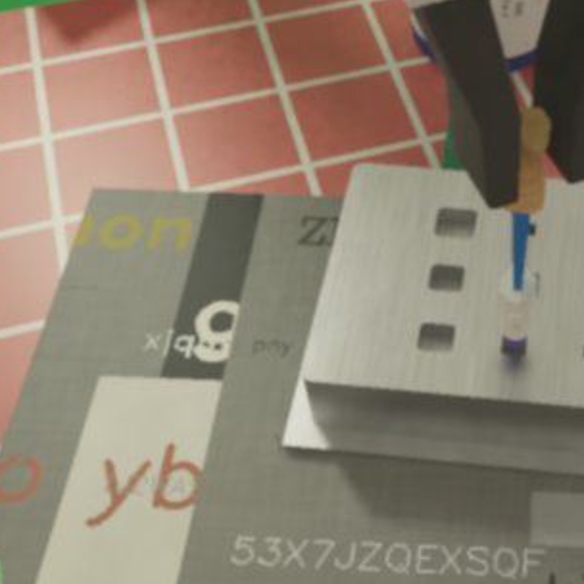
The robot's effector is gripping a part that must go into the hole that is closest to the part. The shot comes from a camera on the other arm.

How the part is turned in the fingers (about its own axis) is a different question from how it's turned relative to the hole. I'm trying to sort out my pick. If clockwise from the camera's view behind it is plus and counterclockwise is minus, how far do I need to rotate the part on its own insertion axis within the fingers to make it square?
-30.5°
